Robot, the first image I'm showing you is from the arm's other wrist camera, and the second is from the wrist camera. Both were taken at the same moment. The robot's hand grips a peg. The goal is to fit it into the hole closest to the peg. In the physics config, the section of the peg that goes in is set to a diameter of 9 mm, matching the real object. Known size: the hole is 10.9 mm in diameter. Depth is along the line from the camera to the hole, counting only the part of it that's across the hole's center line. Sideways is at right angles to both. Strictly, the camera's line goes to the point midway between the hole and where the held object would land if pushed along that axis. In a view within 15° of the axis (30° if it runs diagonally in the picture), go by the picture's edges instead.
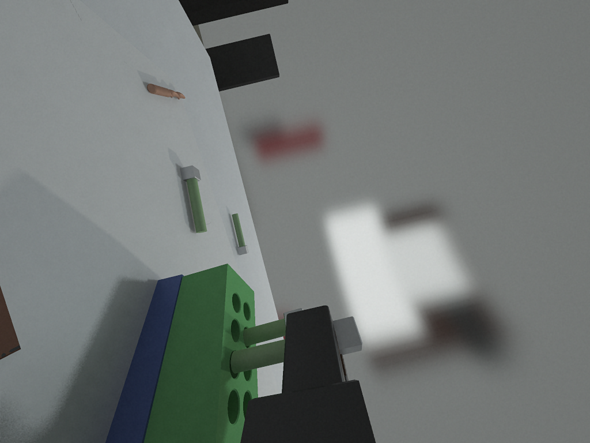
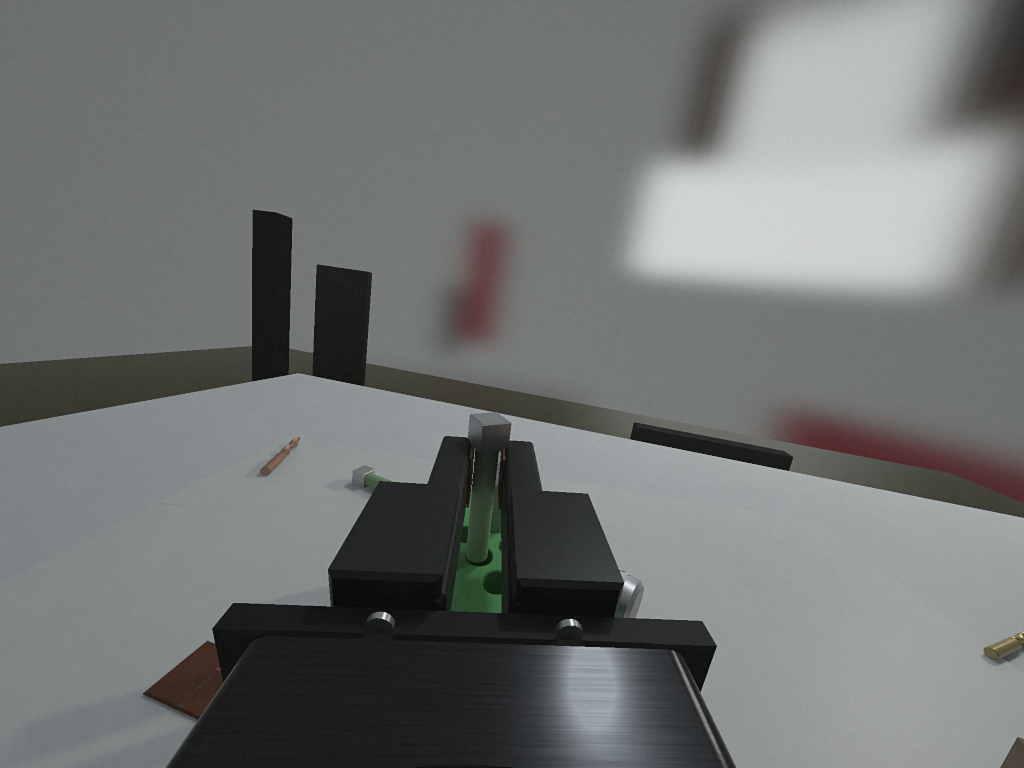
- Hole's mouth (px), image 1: (235, 364)
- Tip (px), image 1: (235, 361)
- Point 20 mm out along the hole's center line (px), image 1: (274, 353)
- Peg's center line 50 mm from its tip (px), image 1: (336, 338)
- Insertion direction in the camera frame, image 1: [-0.96, 0.28, 0.05]
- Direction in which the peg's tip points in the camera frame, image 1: [-0.96, 0.26, 0.05]
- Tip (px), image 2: (476, 554)
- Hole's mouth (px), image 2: (479, 555)
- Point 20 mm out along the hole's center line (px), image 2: (482, 513)
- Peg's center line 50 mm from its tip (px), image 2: (487, 443)
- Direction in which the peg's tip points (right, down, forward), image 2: [-0.11, 0.96, 0.25]
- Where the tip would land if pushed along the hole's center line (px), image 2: (476, 555)
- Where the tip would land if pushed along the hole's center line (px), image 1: (234, 362)
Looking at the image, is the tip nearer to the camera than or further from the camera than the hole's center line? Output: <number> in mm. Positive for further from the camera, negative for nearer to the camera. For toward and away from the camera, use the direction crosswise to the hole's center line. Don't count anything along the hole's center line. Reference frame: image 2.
0.3
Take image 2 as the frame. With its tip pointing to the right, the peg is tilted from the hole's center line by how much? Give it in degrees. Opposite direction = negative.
-1
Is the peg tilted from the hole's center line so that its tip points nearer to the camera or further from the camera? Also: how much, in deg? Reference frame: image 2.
Further, 1°
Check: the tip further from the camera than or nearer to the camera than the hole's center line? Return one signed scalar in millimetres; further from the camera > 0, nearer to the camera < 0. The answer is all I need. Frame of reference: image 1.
-0.7
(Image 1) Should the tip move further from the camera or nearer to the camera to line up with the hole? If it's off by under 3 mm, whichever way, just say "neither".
neither
